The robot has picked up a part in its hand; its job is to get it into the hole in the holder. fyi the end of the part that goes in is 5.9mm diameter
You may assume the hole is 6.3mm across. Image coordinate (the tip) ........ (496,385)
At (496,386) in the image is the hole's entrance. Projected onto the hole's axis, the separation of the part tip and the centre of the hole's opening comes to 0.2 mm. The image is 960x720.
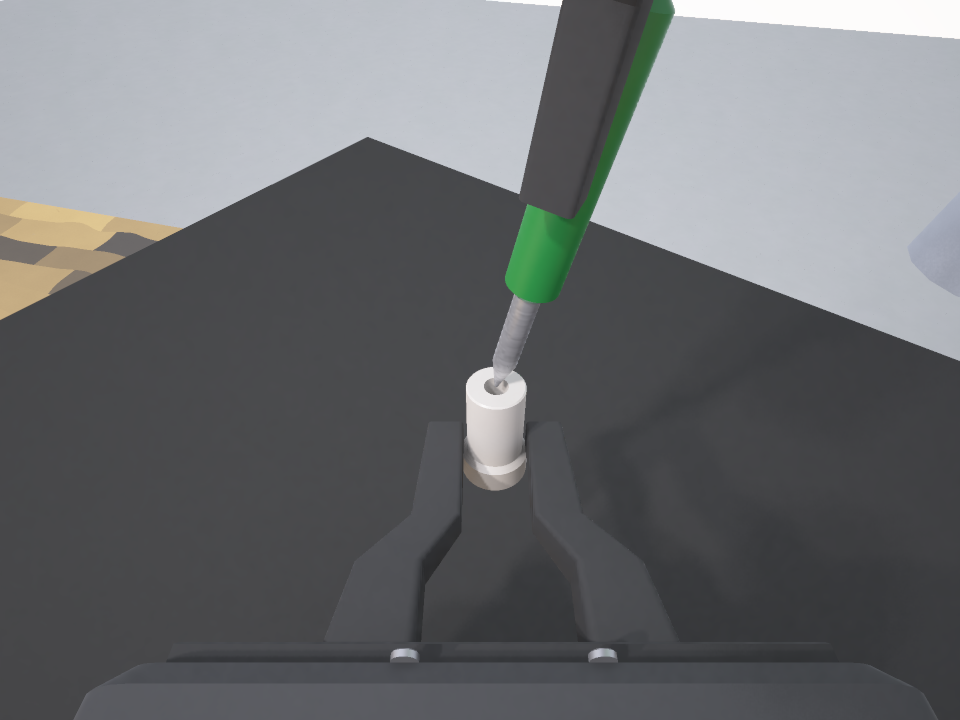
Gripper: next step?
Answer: Tilt the part's tail end 12 degrees to the left and 4 degrees away from the viewer, pivoting on its tip. Then guide it straight in.
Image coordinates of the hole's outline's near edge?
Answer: (496,395)
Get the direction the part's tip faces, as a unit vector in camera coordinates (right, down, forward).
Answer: [-0.21, 0.67, 0.71]
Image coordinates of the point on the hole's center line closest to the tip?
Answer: (496,385)
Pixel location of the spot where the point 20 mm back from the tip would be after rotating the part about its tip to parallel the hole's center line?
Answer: (497,322)
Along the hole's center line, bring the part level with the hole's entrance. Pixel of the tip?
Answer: (496,386)
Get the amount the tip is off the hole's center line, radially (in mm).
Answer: 0.0
